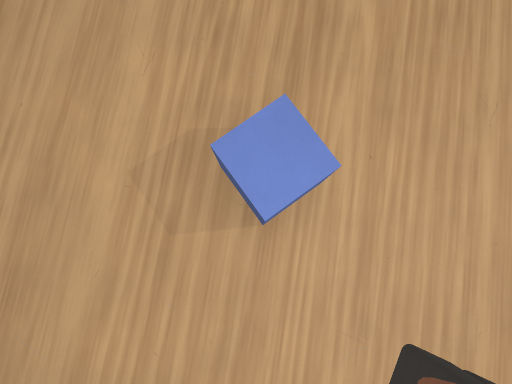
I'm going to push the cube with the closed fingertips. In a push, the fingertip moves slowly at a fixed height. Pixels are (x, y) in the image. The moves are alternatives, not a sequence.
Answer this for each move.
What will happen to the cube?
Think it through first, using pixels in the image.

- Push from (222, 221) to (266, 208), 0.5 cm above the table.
Center of mass: (272, 166)
Looking along the push, its line passes 2.0 cm right of the center of mass.
Pushing on the right turns it counterclockwise.
Answer: It slides, and turns counterclockwise by about 30° (seen from above).

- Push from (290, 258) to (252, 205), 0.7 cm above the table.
Center of mass: (272, 166)
Looking along the push, its line passes 2.1 cm left of the center of mass.
Pushing on the left turns it clockwise.
Answer: It slides, and turns clockwise by about 35° (seen from above).

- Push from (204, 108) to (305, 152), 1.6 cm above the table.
Center of mass: (272, 166)
Looking along the push, its line passes 1.7 cm left of the center of mass.
Pushing on the left turns it clockwise.
Answer: It slides, and turns clockwise by about 50° (seen from above).

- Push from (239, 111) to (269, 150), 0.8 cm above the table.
Center of mass: (272, 166)
Looking along the push, its line passes 0.7 cm left of the center of mass.
Pushing on the left turns it clockwise.
Answer: It slides, and turns clockwise by about 20° (seen from above).

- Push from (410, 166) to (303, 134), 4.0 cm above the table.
Center of mass: (272, 166)
Looking along the push, its line passes 1.6 cm right of the center of mass.
Pushing on the right turns it counterclockwise.
Answer: It slides, and turns counterclockwise by about 15° (seen from above).

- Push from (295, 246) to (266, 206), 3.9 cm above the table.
Center of mass: (272, 166)
Looking along the push, its line passes 1.8 cm left of the center of mass.
Pushing on the left turns it clockwise.
Answer: It slides, and turns clockwise by about 15° (seen from above).
